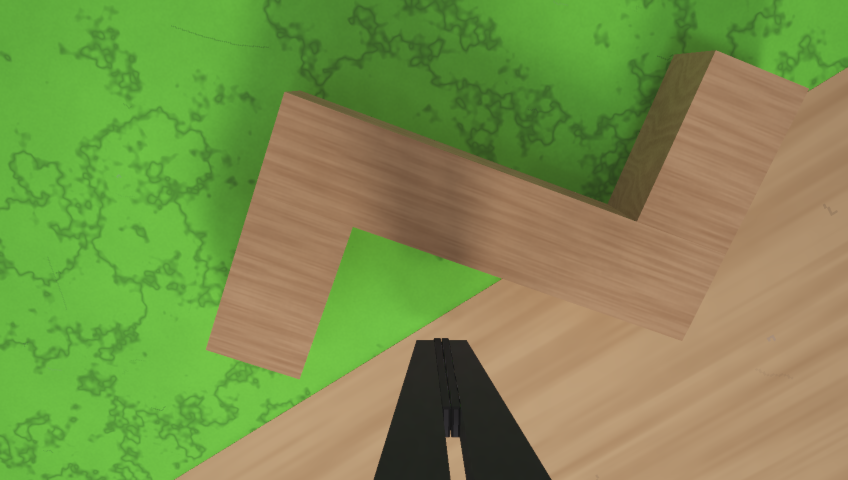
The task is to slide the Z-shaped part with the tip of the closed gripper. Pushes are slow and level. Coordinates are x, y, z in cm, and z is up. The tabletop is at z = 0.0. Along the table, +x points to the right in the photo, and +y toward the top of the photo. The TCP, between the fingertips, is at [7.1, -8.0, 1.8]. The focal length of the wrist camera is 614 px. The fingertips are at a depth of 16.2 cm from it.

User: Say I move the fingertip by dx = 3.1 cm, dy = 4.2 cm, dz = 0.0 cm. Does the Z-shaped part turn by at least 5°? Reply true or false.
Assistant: true
